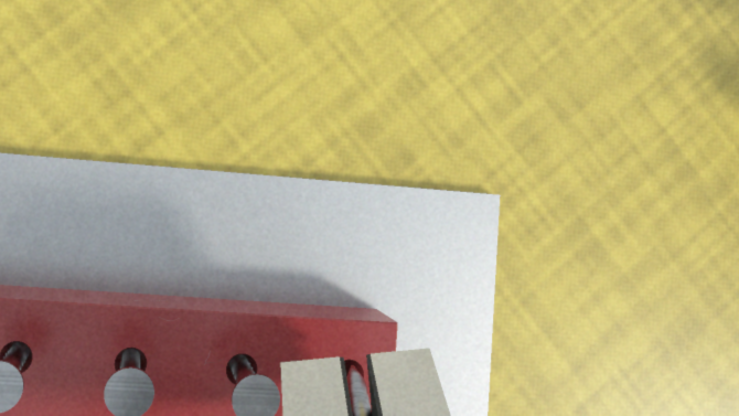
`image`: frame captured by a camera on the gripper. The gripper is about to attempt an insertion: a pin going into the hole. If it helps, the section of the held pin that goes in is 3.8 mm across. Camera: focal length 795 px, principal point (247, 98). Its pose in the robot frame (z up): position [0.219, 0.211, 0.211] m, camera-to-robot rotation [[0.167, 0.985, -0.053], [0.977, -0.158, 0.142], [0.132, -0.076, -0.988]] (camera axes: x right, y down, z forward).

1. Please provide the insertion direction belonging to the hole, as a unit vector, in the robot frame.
[0.00, 0.00, -1.00]
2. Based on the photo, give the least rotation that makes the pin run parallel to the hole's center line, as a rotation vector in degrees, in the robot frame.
[-12, -17, 0]
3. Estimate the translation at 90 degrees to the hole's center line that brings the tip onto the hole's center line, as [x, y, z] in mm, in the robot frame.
[3.9, 0.7, 0.0]
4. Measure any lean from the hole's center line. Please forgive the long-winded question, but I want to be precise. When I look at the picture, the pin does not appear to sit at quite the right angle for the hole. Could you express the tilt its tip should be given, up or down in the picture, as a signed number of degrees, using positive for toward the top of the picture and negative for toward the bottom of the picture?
-18.3°
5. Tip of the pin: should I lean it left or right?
Left.
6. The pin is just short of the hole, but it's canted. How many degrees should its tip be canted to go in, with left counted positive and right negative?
+8.7°
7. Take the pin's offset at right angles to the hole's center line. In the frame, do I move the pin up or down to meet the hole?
down
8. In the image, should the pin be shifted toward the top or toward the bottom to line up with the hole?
Toward the bottom
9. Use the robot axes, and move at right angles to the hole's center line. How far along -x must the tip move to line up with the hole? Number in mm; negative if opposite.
-3.9
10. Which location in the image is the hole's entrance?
(348, 375)
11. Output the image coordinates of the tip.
(352, 366)
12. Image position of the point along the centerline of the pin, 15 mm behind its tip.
(361, 415)
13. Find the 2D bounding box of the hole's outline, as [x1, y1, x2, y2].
[333, 359, 364, 391]
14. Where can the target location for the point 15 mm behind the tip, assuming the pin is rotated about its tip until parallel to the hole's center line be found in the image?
(374, 388)
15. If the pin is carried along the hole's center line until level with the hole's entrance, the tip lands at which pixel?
(342, 356)
